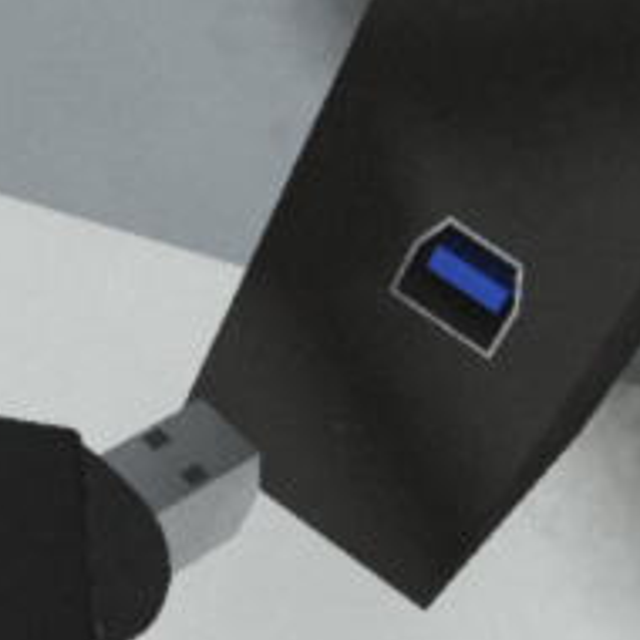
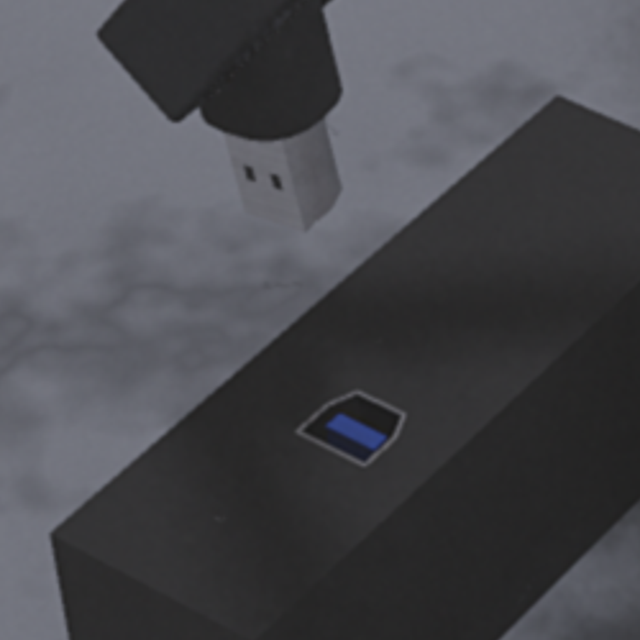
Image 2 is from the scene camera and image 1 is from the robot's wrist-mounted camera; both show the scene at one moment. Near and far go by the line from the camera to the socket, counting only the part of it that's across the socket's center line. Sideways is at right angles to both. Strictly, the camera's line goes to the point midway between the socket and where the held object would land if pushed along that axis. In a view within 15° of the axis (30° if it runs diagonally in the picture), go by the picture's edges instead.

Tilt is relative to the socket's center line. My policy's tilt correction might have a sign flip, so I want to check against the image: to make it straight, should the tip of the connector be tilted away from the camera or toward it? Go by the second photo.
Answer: The tip should be tilted away from the camera.

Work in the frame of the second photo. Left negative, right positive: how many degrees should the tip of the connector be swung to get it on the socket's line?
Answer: -7°

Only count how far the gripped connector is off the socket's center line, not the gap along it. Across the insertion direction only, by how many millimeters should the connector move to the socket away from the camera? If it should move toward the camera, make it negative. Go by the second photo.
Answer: -1 mm
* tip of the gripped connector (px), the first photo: [214, 460]
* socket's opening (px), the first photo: [462, 283]
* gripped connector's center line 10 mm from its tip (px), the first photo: [113, 519]
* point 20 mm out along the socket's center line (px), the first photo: [333, 404]
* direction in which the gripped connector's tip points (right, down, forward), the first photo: [0.71, -0.39, 0.59]
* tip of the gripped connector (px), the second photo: [298, 204]
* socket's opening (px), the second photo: [356, 425]
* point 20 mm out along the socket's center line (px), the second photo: [341, 282]
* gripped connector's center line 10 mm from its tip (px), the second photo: [277, 122]
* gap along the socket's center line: 30 mm
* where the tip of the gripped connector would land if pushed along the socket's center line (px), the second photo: [323, 422]
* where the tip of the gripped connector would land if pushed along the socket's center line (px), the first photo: [419, 274]

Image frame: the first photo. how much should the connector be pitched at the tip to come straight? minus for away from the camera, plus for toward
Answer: -3°

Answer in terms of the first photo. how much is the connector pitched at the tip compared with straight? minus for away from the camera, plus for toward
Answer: +3°
